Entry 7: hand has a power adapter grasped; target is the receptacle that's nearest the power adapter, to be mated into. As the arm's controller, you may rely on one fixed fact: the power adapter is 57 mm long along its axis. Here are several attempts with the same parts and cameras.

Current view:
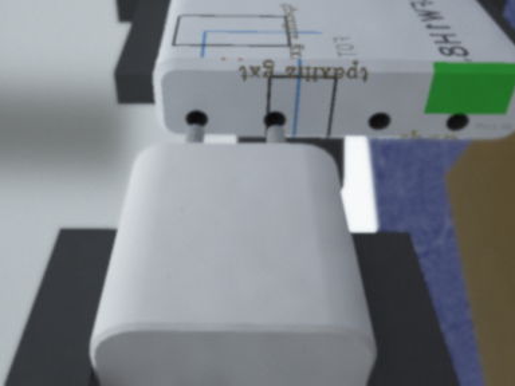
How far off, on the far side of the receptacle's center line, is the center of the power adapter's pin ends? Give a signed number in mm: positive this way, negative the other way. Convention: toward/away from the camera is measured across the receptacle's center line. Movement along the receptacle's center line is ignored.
0.1
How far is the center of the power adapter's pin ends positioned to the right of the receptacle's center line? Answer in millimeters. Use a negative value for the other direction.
0.0
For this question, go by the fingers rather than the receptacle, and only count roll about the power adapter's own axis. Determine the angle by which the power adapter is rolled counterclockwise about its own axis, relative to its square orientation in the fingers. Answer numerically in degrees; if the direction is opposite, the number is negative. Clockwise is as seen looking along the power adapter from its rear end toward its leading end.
0
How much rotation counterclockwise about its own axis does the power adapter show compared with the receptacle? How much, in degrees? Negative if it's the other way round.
0
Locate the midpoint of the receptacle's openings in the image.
(235, 119)
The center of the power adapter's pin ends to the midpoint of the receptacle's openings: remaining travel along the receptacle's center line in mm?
4.2 mm

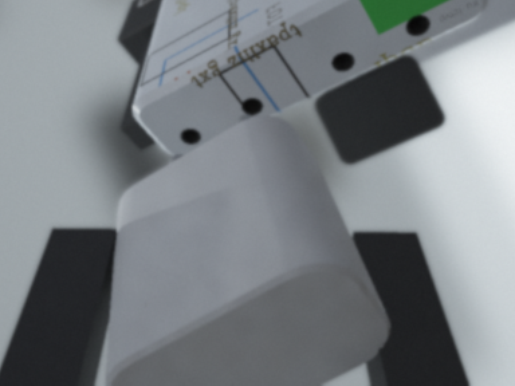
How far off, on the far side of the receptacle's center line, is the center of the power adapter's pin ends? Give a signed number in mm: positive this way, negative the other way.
-2.7
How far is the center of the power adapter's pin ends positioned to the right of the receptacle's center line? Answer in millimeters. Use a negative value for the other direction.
-2.1
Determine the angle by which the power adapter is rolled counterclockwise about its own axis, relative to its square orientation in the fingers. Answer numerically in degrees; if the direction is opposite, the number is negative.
31
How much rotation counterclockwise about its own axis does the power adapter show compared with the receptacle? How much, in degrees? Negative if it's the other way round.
-1
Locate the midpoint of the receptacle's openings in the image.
(220, 121)
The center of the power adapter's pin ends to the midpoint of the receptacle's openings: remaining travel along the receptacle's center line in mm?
10.8 mm

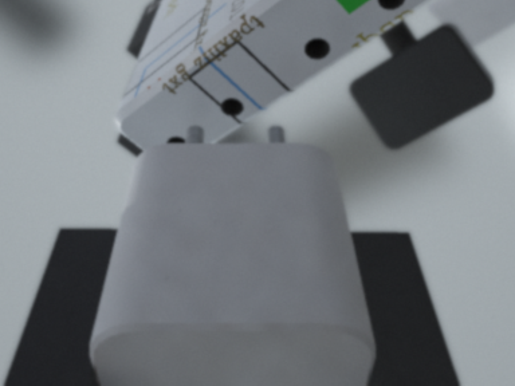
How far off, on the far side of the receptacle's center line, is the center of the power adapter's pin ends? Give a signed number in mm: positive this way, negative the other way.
-3.3
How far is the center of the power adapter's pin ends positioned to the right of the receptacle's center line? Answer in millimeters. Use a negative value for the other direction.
7.7
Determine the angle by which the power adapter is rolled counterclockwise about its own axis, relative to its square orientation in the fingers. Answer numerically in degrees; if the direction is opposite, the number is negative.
1
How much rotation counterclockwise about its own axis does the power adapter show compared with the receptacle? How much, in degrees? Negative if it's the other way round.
-42
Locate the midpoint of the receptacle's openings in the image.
(203, 126)
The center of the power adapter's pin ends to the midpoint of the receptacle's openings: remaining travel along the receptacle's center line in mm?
3.6 mm

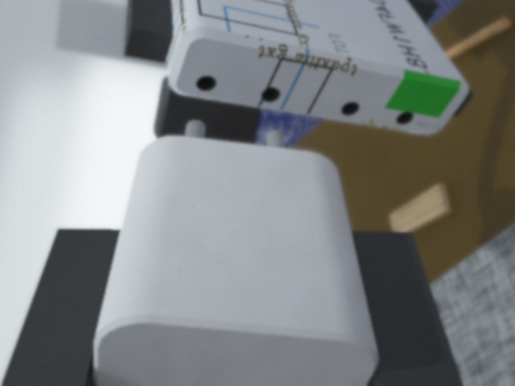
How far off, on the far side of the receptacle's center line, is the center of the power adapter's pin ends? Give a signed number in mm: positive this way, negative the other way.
-6.4
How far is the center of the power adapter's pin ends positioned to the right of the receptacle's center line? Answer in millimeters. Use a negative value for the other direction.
-2.8
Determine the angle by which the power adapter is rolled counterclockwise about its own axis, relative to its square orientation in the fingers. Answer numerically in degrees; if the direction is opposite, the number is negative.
-8
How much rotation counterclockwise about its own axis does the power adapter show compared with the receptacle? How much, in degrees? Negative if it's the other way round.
10
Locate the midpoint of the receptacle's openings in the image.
(239, 89)
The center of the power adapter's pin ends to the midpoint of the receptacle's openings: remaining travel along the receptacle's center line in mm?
21.8 mm
